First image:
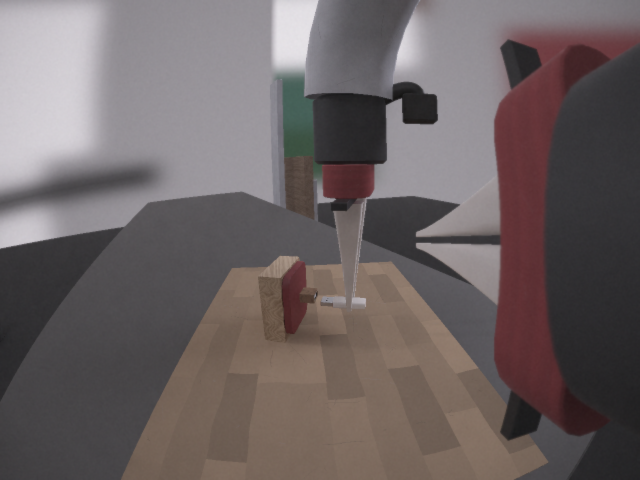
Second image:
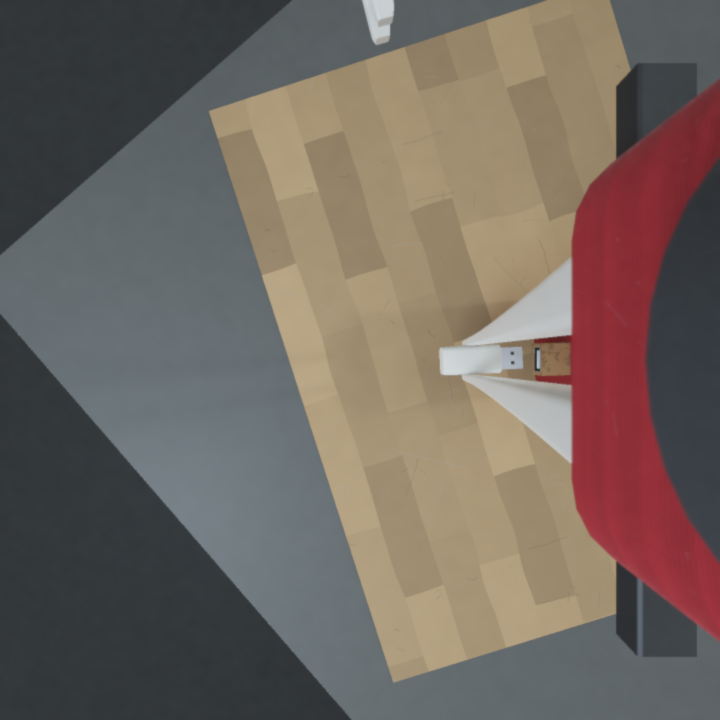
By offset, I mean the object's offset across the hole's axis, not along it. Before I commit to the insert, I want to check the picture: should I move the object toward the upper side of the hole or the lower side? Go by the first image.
Move it toward the upper side in the picture.
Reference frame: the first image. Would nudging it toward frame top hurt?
No
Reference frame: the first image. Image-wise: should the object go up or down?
Up
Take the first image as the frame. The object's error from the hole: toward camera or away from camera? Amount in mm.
Away from camera, 1.2 mm.
